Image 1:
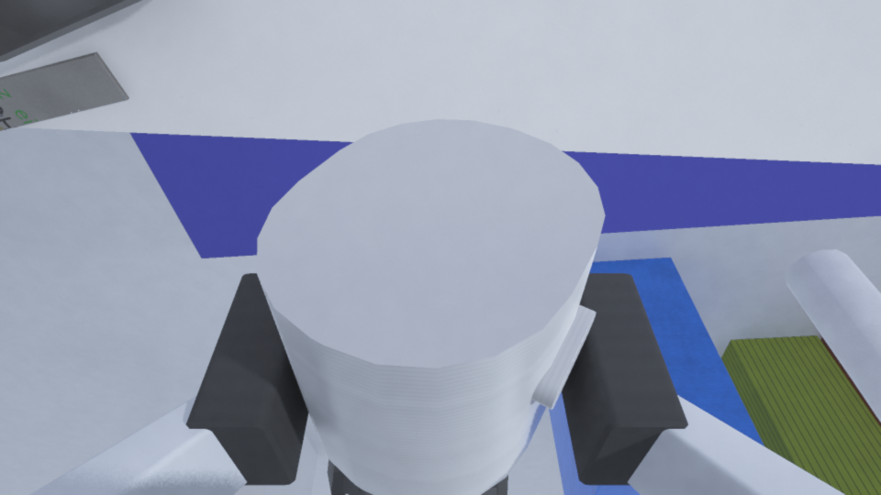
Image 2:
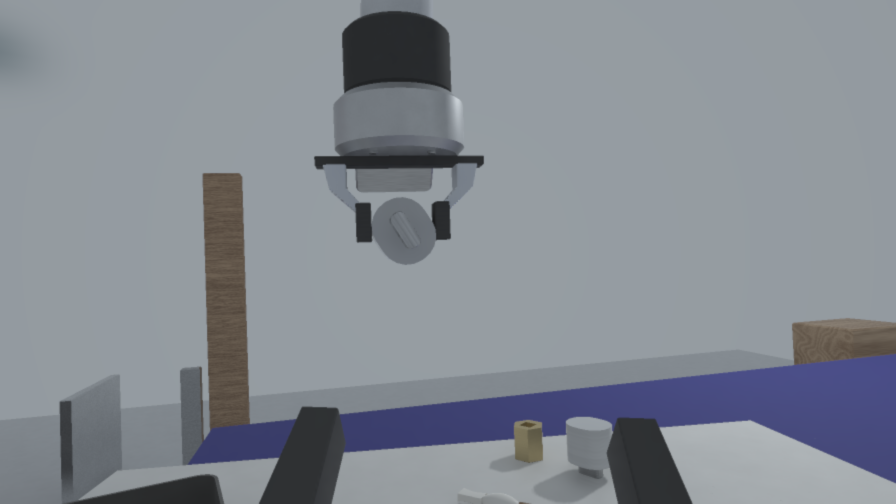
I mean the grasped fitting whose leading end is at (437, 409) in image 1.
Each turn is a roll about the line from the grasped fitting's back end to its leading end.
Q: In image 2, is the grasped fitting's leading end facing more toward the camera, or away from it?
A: toward
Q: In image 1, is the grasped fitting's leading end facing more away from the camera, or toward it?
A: away
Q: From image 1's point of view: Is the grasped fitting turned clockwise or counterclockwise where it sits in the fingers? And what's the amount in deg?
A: clockwise, 31 degrees
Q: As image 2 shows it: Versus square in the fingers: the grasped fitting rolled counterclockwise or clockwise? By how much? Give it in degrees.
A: counterclockwise, 31 degrees
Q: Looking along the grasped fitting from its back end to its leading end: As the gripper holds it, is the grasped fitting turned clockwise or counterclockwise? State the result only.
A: clockwise
